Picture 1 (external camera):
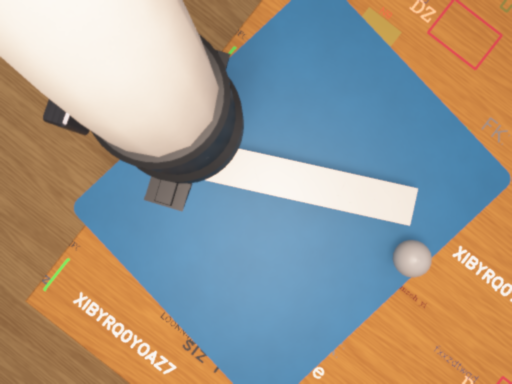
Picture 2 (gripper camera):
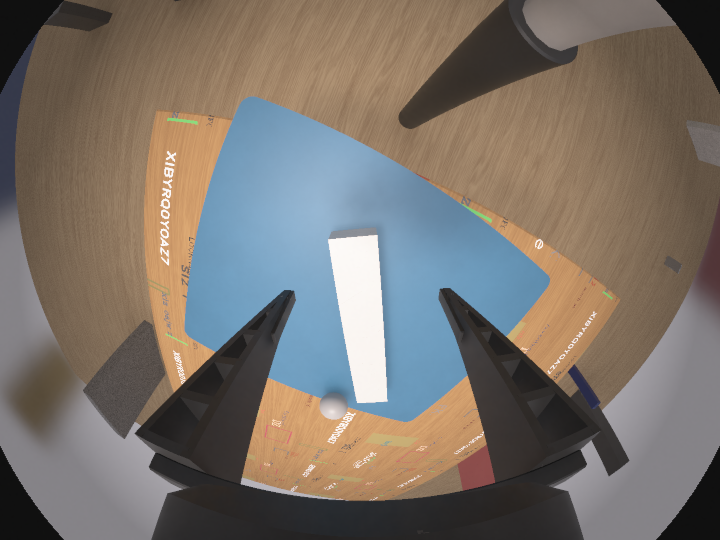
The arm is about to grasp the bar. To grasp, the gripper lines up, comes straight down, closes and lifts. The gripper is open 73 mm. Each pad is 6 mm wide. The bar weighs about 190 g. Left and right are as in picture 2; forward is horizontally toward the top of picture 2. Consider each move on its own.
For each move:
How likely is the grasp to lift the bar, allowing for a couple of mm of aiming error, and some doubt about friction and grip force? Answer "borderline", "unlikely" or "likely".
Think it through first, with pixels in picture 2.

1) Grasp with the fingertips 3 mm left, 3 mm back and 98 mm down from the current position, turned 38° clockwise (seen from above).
Open fingertips: (327, 213) and (395, 261)
Their height above the table: 13 mm
Way in: clear.
The fingers overlap it by 10 mm from their tips.
They meet a corner or a slope.
That's too steep for friction to hold.
Answer: unlikely

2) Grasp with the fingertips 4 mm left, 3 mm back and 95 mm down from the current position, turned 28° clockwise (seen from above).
Open fingertips: (322, 220) and (399, 256)
Their height above the table: 16 mm
Way in: clear.
The fingers overlap it by 7 mm from their tips.
They meet a corner or a slope.
That's too steep for friction to hold.
Answer: unlikely

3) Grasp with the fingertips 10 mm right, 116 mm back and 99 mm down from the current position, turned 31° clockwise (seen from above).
Open fingertips: (344, 325) and (401, 349)
Their height above the table: 12 mm
Way in: a finger hits the bar at (343, 331).
Answer: unlikely

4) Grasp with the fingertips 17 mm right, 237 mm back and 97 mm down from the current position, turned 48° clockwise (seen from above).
Open fingertips: (358, 391) and (392, 411)
Their height above the table: 15 mm
Way in: a finger hits the bar at (355, 396).
Answer: unlikely
